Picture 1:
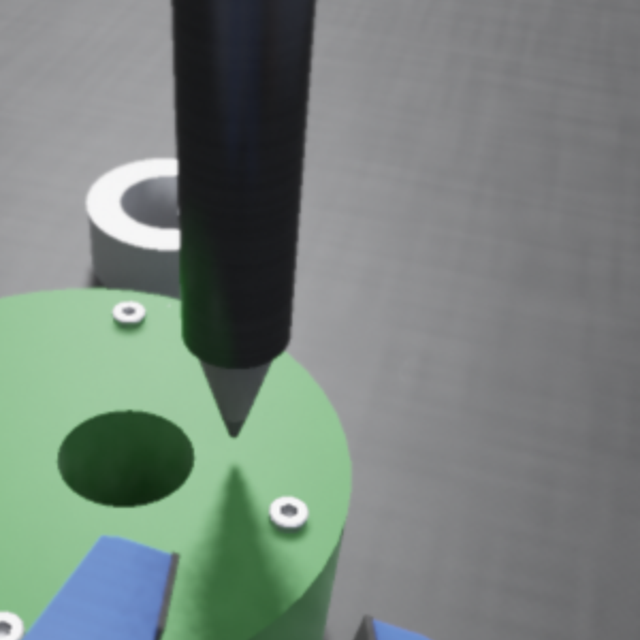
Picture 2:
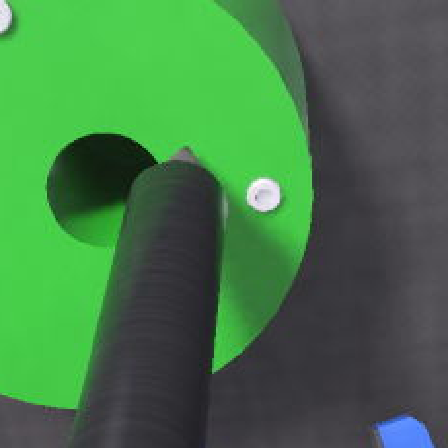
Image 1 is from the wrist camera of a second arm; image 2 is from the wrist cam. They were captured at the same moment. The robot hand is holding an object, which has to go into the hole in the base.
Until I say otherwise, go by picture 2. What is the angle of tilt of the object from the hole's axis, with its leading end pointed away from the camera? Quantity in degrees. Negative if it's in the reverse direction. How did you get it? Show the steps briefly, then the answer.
Leading end at [185, 150]
50 mm back along its center line: [158, 319]
If it were straight, that would be at [162, 303]
The difference has a component of 16.0 px farther from the camera
At about 7.11 px/mm, that's 16.0 / 7.11 = 2.3 mm
Its rear end leans asin(2.3 / 50) = 3° that way, so its leading end points closer to the camera
Final answer: -3

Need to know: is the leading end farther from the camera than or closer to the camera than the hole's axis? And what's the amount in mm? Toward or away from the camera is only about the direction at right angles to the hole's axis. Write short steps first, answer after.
Picture 2: leading end at [185, 150], hole at [106, 192]
Picture 1: leading end at [233, 435], hole at [126, 456]
Let g be the gap along the axis, d the offset away from picture 2's camera, and s the offset to the right in picture 2
s ≈ 11.2 mm
In picture 2 it looks -9.6 mm out along the axis: 0.41 g + 0.91 d - 0.06 s = -9.6
In picture 1 it looks 2.5 mm out along the axis: 0.7 g - 0.51 d - 0.5 s = 2.5
Solving: g = 3.3 mm, d = -11.3 mm
Final answer: 11.3 mm closer

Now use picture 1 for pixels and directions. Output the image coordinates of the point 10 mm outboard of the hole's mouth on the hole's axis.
[123, 406]

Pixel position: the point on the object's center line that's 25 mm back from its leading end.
[236, 300]

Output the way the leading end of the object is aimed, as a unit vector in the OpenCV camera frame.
[-0.02, 0.67, 0.74]

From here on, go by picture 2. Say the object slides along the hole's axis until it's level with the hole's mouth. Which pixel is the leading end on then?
[187, 142]

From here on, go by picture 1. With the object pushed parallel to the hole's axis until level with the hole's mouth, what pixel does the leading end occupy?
[232, 451]

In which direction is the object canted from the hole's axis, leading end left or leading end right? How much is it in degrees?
2 degrees right

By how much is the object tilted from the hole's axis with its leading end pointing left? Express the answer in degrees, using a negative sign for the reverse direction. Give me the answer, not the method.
-2
